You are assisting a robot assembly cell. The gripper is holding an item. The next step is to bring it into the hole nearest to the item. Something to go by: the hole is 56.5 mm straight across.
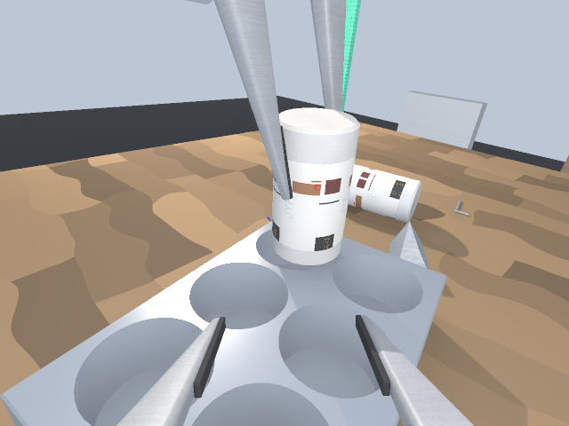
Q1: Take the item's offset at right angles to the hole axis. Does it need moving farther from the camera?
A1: Yes.
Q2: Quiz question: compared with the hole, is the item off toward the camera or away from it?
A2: Toward it
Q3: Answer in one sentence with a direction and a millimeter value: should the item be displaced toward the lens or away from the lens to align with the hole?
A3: It should be displaced 3.7 mm away from the lens.
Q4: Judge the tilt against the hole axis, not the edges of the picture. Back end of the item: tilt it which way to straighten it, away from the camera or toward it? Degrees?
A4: Away from the camera, 4°
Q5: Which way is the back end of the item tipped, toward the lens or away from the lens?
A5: Toward the lens
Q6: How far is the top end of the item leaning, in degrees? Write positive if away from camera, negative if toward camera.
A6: -4°
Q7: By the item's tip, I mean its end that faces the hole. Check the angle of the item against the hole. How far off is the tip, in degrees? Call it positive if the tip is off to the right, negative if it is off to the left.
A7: +2°
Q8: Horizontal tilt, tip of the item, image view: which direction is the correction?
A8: Left
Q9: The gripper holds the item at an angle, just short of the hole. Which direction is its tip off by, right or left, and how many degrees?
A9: Right, 2 degrees
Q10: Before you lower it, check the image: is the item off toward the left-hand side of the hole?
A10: No
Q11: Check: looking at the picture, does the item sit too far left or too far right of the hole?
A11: Too far right
